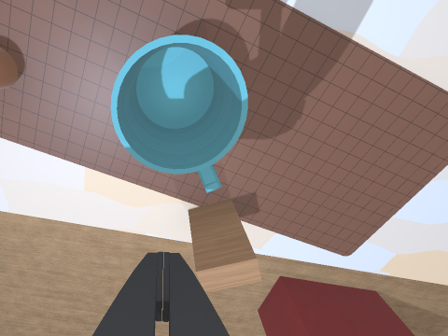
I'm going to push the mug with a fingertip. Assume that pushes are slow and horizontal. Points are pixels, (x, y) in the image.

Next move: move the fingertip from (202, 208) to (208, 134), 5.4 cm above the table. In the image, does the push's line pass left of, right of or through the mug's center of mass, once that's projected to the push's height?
Right of it

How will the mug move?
It slides, and turns counterclockwise by about 20° (seen from above).
